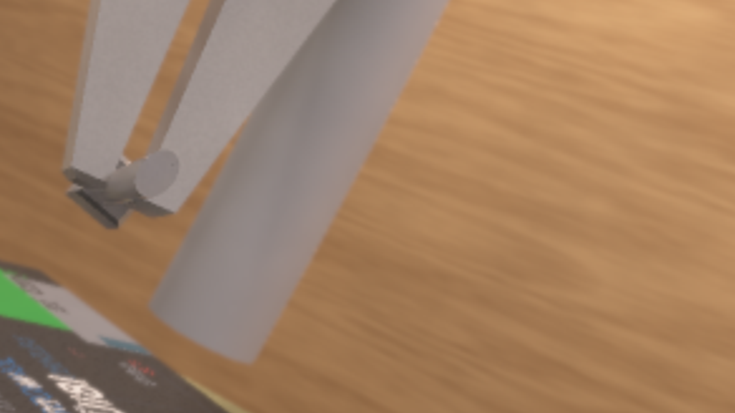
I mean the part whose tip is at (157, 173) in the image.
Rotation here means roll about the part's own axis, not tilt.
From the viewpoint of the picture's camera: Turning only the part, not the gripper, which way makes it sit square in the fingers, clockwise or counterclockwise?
Counterclockwise
